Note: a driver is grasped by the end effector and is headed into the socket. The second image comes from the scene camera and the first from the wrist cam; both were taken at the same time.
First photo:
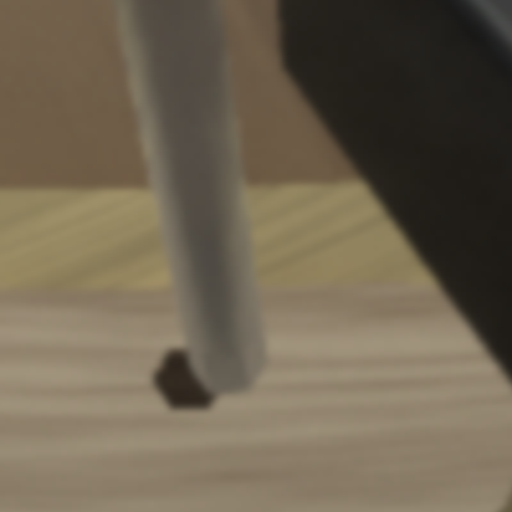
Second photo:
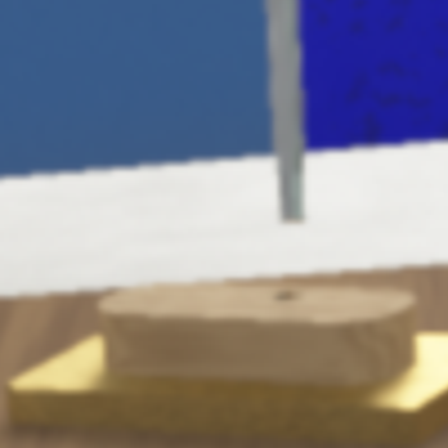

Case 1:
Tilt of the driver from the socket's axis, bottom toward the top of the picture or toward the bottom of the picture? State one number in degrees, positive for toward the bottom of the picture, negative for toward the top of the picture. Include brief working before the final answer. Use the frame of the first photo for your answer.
Bottom at (229, 365)
50 mm back along its center line: (179, 69)
If it were straight, that would be at (276, 288)
The difference has a component of 227.7 px toward the top of the picture
At about 16.53 px/mm, that's 227.7 / 16.53 = 13.8 mm
Its upper end leans asin(13.8 / 50) = 16° that way, so its bottom points toward the bottom of the picture
Answer: 16
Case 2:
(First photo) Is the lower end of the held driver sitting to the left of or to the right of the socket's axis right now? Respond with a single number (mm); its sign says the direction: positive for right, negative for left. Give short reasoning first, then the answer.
Bottom at (229, 365), socket at (189, 378)
Gap along the axis ≈ 15.1 mm
Pushed straight in, it lands at (220, 381)
Its miss has a component of 30.2 px right
Scale that way ≈ 12.0 px/mm
Offset = 30.2 / 12.0 = 2.5 mm
Answer: 2.5
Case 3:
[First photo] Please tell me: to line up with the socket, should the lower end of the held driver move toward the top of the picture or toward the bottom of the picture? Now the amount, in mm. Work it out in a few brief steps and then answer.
Bottom at (229, 365), socket at (189, 378)
Gap along the axis ≈ 15.1 mm
Pushed straight in, it lands at (220, 381)
Its miss has a component of 3.3 px toward the bottom of the picture
Scale that way ≈ 11.01 px/mm
Offset = 3.3 / 11.01 = 0.3 mm
Answer: up, 0.3 mm
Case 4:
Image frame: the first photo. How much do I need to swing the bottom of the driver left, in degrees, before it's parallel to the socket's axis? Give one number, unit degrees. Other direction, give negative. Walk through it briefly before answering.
Bottom at (229, 365)
50 mm back along its center line: (179, 69)
If it were straight, that would be at (276, 288)
The difference has a component of 89.2 px left
At about 17.84 px/mm, that's 89.2 / 17.84 = 5.0 mm
Its upper end leans asin(5.0 / 50) = 6° that way, so its bottom points right
Answer: 6
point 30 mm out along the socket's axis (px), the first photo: (204, 345)
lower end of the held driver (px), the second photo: (292, 223)
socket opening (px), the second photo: (288, 296)
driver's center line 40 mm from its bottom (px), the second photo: (283, 22)
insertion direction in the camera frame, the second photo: [0.09, 0.96, 0.26]
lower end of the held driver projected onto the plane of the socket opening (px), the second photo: (298, 296)
